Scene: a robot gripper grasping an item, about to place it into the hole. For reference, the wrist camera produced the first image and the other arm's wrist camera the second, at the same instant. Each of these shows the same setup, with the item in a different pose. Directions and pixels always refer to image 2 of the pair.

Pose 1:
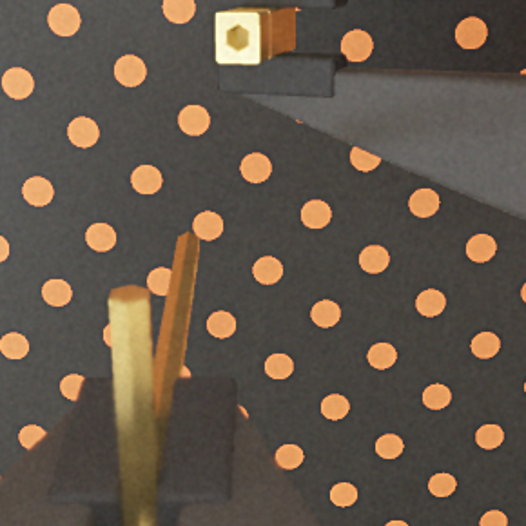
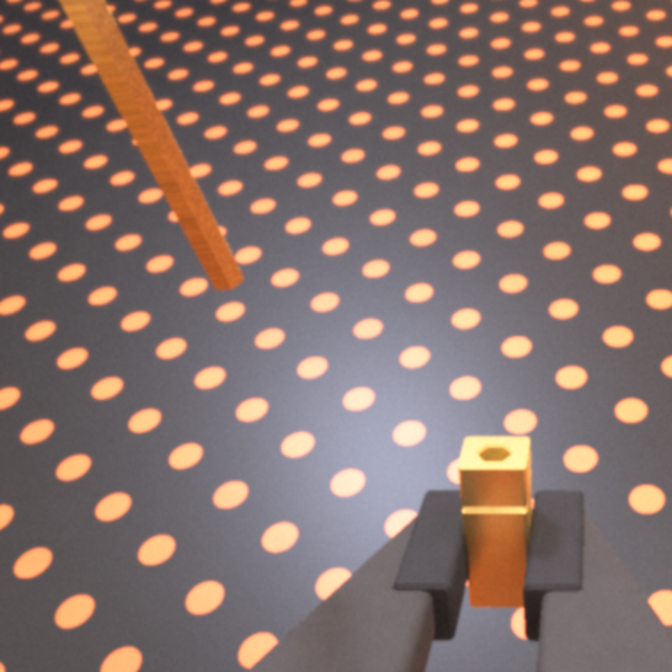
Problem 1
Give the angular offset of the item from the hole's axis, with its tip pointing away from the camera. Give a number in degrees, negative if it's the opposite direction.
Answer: 16
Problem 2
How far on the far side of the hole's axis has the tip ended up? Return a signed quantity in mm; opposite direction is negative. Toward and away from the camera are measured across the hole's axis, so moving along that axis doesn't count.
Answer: 9.6
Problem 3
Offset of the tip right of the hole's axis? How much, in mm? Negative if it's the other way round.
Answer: -29.6
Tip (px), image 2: (229, 282)
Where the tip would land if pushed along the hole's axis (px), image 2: (263, 448)

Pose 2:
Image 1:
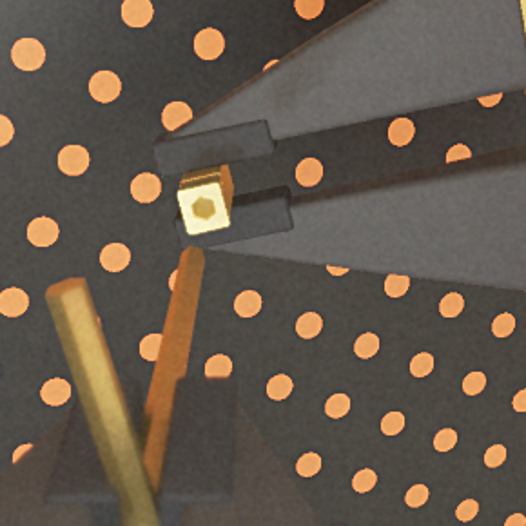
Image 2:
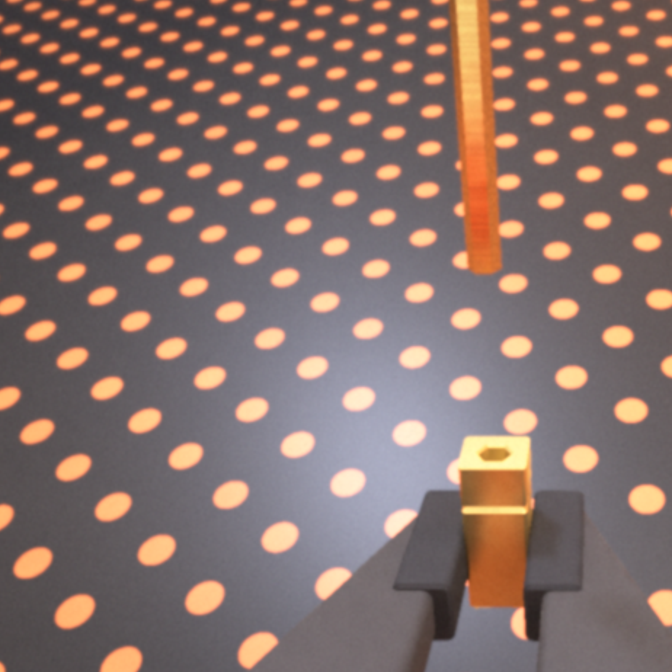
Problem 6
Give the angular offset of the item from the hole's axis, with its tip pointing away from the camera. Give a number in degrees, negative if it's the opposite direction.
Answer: 0
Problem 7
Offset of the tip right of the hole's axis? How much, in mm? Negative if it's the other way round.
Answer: 0.1
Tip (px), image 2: (484, 270)
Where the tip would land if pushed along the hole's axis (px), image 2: (495, 452)

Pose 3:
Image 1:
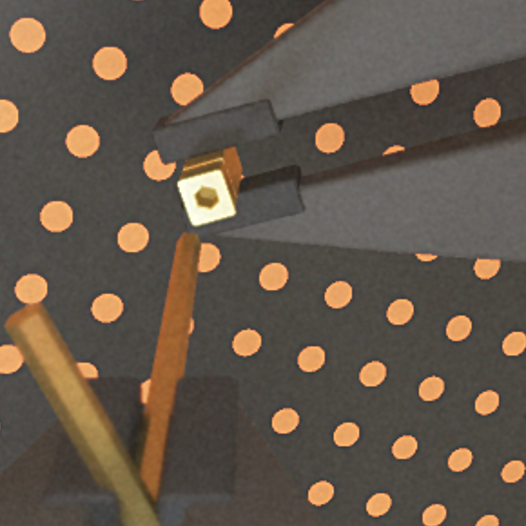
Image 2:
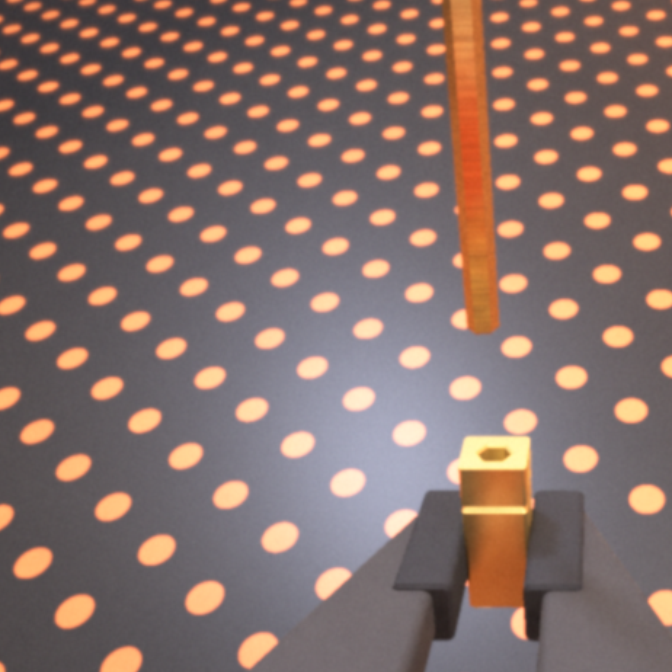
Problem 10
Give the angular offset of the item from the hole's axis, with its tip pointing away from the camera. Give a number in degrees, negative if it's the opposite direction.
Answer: 3
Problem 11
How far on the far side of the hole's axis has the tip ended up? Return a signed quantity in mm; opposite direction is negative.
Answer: 1.6
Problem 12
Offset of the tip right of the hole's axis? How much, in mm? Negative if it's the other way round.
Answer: -0.5
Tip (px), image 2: (483, 328)
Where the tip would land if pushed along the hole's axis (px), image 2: (490, 446)

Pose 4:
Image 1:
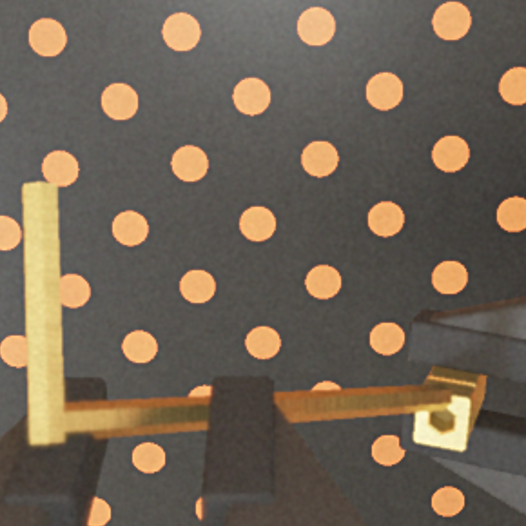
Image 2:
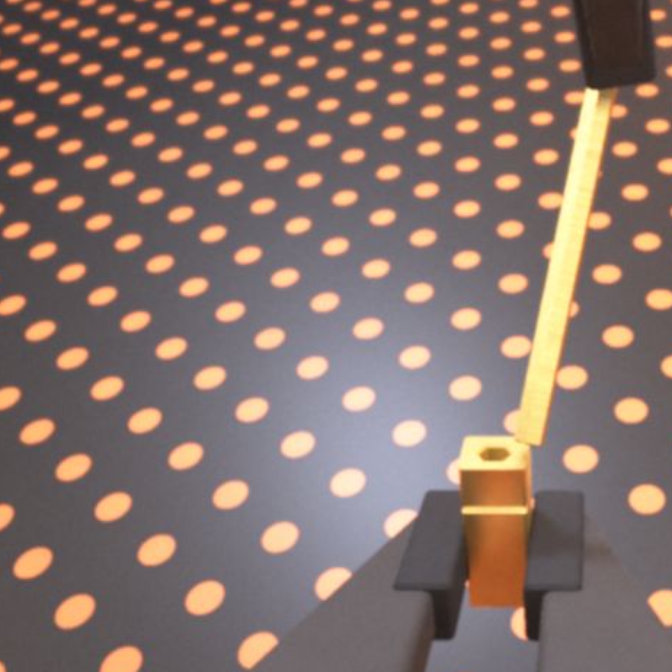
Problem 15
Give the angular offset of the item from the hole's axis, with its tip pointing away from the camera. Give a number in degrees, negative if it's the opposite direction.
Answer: -26
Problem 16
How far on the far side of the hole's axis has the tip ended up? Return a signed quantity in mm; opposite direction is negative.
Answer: -0.5
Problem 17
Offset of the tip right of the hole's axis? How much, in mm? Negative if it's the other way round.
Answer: 4.4
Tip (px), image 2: (528, 444)
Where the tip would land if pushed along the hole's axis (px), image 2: (528, 452)

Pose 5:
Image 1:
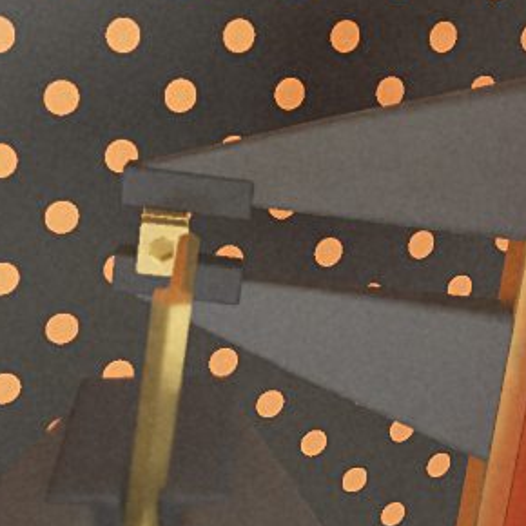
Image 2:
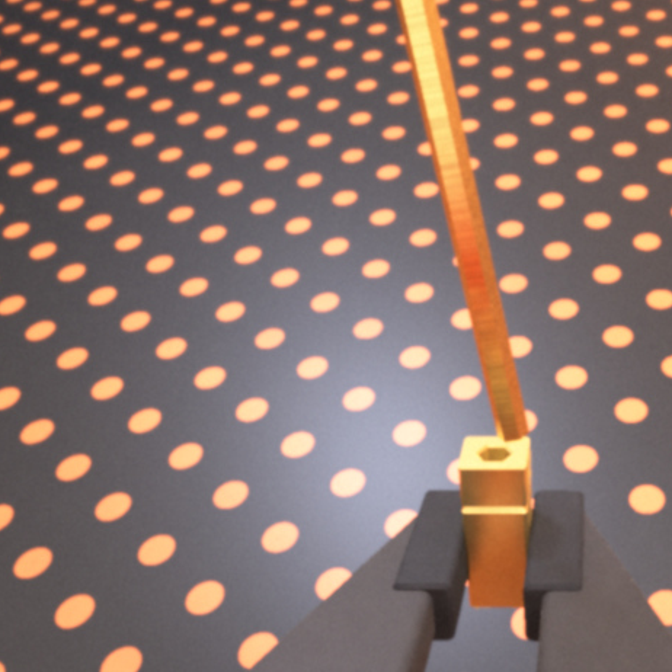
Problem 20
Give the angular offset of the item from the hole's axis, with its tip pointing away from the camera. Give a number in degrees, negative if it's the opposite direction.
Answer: -4
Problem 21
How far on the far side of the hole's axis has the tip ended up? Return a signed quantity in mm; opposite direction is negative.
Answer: -4.4
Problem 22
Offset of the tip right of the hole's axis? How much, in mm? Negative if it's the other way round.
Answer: 2.6
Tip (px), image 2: (514, 436)
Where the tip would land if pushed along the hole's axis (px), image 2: (515, 469)

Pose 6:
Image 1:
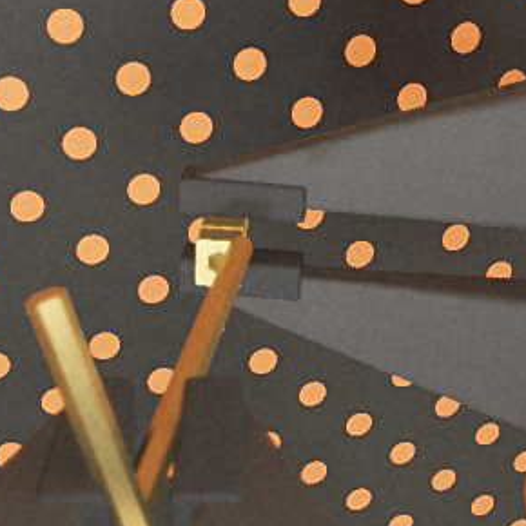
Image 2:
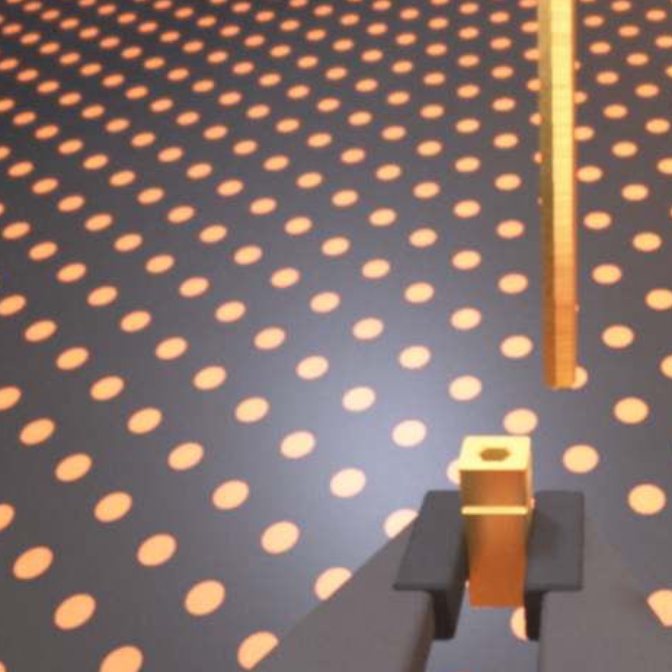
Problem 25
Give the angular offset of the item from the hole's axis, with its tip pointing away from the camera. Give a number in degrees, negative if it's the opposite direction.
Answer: -6
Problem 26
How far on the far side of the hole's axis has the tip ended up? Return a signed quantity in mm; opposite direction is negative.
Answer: -5.2
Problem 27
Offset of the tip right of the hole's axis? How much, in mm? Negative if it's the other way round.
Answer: 8.6
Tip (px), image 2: (560, 384)
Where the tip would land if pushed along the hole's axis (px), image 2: (561, 471)
